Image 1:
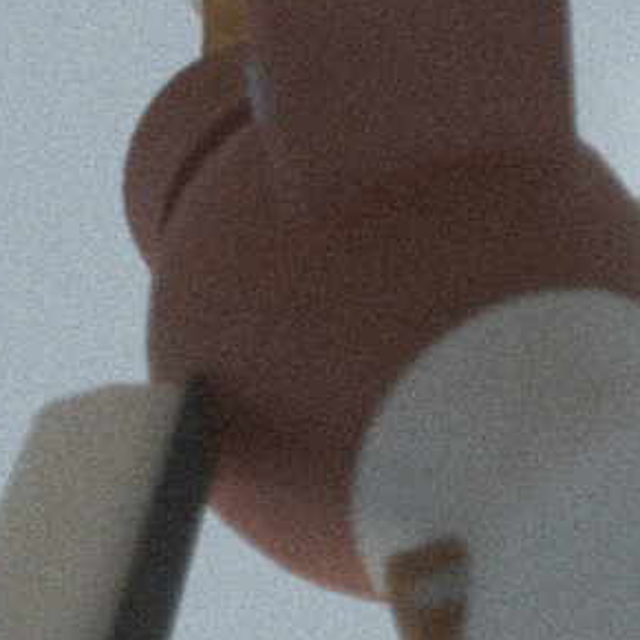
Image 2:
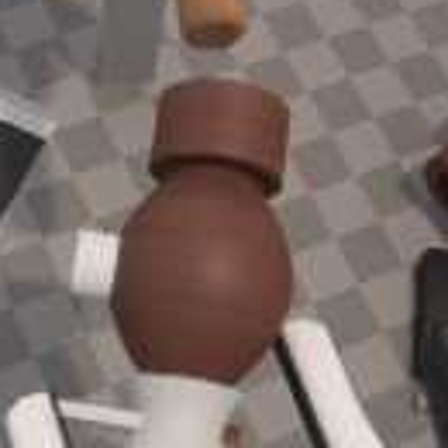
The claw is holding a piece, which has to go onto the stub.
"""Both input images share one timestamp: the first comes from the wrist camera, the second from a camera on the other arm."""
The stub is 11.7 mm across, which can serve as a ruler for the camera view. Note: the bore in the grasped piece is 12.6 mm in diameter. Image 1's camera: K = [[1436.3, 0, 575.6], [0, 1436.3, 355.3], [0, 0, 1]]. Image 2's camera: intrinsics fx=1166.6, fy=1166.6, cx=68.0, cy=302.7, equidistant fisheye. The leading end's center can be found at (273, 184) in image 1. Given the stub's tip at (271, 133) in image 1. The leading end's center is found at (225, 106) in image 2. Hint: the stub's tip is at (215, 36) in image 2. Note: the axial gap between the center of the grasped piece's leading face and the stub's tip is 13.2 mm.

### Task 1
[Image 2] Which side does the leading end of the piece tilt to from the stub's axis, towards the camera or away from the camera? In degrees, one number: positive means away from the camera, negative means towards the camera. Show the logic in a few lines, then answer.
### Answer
If it were straight, the piece would be seen about 61° from end-on
It's seen about 66° from end-on
Its rear end leans 66 - 61 = 5° away from the camera, so its leading end points towards the camera
So: -5
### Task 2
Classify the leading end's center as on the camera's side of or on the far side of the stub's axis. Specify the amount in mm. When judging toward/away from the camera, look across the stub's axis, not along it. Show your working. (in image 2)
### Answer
Image 2: leading end at (225, 106), stub at (215, 36)
Image 1: leading end at (273, 184), stub at (271, 133)
Let g be the gap along the axis, d the offset away from image 2's camera, and s the offset to the right in image 2
s ≈ -0.4 mm
In image 2 it looks 12.1 mm out along the axis: 0.84 g + 0.54 d = 12.1
In image 1 it looks 3.8 mm out along the axis: 0.42 g - 0.87 d + 0.25 s = 3.8
Solving: g = 13.2 mm, d = 1.9 mm
So: 1.9 mm to the far side
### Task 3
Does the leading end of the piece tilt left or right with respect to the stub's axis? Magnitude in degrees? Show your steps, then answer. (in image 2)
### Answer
Leading end at (225, 106)
50 mm back along its center line: (183, 395)
If it were straight, that would be at (269, 389)
The difference has a component of 86.8 px left
At about 6.4 px/mm, that's 86.8 / 6.4 = 13.6 mm
Its rear end leans asin(13.6 / 50) = 16° that way, so its leading end points right
So: 16° right
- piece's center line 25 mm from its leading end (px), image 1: (381, 300)
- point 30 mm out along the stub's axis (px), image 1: (286, 323)
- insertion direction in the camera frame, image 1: [-0.20, -0.55, 0.81]
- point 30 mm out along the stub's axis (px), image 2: (241, 189)
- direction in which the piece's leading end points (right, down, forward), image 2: [0.17, -0.96, 0.23]
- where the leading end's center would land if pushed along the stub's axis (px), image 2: (214, 42)
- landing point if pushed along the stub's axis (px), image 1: (268, 112)
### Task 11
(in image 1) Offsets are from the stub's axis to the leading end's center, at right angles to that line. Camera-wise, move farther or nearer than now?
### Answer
Farther
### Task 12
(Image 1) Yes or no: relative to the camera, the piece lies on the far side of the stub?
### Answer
No
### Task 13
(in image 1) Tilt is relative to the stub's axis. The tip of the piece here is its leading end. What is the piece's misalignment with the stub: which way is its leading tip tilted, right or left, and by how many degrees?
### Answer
Left, 14 degrees
